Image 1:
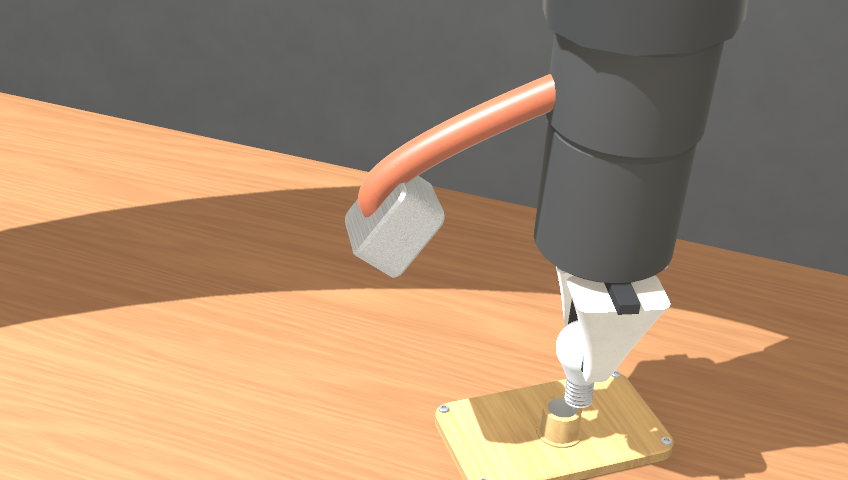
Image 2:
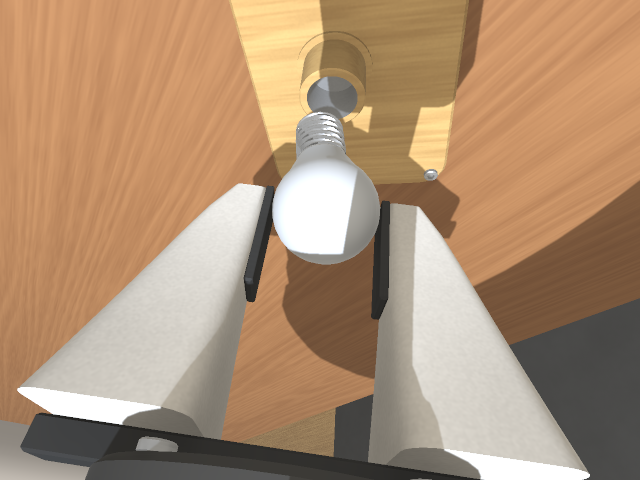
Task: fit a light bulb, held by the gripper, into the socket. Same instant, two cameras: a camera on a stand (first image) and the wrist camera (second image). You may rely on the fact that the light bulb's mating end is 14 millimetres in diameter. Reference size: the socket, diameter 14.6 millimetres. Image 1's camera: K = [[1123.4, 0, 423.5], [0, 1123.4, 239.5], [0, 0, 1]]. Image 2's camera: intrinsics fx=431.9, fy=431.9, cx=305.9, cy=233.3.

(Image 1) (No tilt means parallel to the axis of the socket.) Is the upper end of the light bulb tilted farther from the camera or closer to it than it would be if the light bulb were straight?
farther
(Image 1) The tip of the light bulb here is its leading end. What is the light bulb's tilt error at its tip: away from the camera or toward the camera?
The tip is off by 7° toward the camera.
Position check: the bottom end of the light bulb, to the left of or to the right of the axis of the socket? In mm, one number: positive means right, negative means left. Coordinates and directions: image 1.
+6.9
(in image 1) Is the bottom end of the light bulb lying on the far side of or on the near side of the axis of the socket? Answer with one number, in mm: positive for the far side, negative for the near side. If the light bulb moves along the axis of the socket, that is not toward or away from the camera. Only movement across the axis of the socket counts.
-0.6
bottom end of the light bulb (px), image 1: [578, 400]
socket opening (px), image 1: [562, 407]
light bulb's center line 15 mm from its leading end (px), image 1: [580, 374]
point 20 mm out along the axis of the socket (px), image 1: [567, 376]
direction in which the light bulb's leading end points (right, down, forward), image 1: [-0.03, 0.90, 0.44]
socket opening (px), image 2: [332, 98]
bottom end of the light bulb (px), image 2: [319, 129]
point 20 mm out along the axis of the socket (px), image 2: [328, 145]
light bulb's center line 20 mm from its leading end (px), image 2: [323, 180]
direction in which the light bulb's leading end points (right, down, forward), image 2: [-0.04, -0.81, 0.59]
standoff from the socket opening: 6.4 mm
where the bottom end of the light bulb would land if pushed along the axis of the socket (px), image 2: [320, 115]
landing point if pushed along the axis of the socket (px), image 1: [576, 410]
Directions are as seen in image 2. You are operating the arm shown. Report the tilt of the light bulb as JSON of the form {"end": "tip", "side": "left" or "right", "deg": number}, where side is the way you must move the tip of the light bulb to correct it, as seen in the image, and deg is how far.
{"end": "tip", "side": "right", "deg": 7}
